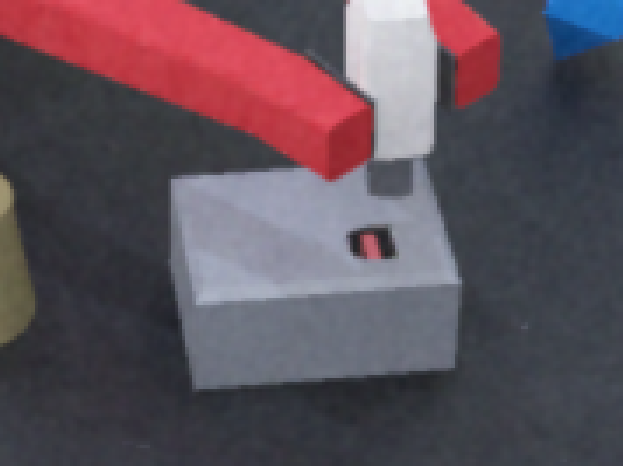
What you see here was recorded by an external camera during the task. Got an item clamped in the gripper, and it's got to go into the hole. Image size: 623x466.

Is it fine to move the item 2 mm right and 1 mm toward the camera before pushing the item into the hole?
No. That move goes the wrong way. Swing the item's tail end 2 degrees away from the camera, pivoting on its bottom. Move the item 2 mm left and 1 mm toward the camera. Then guide it straight in.
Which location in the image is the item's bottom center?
(387, 183)
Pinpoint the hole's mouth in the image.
(371, 243)
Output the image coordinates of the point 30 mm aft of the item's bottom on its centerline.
(391, 50)
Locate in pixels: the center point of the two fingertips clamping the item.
(414, 107)
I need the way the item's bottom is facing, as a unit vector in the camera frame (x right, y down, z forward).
[0.02, 0.83, 0.56]
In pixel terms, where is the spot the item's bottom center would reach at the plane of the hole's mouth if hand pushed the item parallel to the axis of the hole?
(383, 240)
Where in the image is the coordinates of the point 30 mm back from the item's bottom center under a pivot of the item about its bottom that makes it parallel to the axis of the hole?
(395, 46)
